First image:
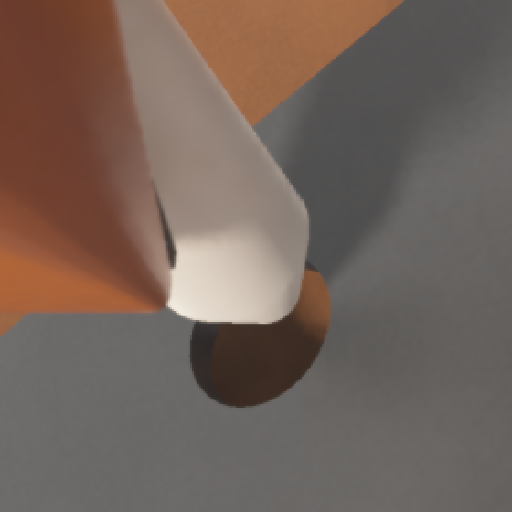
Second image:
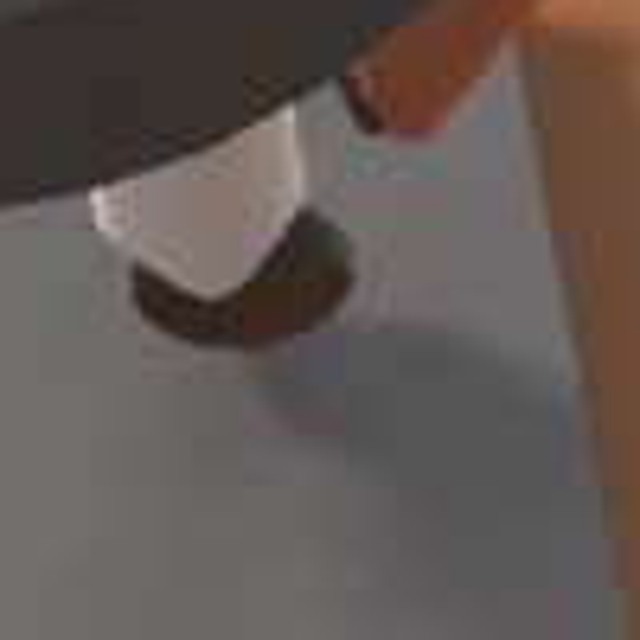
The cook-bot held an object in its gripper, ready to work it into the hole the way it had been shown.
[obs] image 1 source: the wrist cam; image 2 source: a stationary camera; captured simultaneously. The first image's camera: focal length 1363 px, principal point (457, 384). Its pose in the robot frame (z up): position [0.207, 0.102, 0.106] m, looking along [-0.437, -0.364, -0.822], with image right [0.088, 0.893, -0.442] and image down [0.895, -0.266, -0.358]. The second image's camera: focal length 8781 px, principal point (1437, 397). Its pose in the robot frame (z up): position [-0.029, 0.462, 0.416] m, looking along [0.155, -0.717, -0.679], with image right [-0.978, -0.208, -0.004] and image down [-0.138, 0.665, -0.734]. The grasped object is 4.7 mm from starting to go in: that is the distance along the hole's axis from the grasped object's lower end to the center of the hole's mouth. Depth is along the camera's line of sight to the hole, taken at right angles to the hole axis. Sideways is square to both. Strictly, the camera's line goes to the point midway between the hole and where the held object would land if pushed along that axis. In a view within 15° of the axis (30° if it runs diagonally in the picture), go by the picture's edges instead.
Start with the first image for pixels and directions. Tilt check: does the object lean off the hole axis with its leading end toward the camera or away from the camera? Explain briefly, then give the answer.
Leading end at (271, 296)
20 mm back along its center line: (165, 167)
If it were straight, that would be at (126, 188)
The difference has a component of 16.1 px toward the camera
At about 8.76 px/mm, that's 16.1 / 8.76 = 1.8 mm
Its back end leans asin(1.8 / 20) = 5° that way, so its leading end points away from the camera
Answer: away
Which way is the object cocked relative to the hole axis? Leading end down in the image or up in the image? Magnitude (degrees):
down, 9°
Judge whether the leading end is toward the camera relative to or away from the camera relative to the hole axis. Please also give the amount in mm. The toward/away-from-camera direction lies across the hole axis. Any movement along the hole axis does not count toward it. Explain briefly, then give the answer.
The first image: leading end at (271, 296), hole at (258, 329)
The second image: leading end at (212, 265), hole at (243, 273)
Let g be the gap along the axis, d the offset away from the first image's camera, and s the offset downward in the first image
s ≈ -3.1 mm
In the first image it looks 0.7 mm out along the axis: 0.68 g + 0.73 d + 0.01 s = 0.7
In the second image it looks -1.9 mm across the axis (right is positive): 0.93 d - 0.36 s = -1.9
Solving: g = 4.6 mm, d = -3.2 mm
Answer: toward, 3.2 mm
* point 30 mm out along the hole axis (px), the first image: (32, 171)
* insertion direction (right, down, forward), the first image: [0.44, 0.36, 0.82]
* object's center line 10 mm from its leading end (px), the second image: (196, 173)
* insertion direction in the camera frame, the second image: [0.00, 0.73, 0.68]
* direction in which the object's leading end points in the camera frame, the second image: [0.00, 0.60, 0.80]
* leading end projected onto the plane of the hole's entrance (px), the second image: (219, 316)
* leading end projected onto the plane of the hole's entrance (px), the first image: (299, 317)
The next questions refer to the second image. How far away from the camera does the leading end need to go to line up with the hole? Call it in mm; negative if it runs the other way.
4.1
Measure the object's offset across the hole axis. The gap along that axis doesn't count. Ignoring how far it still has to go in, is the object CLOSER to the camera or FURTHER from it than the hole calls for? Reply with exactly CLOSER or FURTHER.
CLOSER
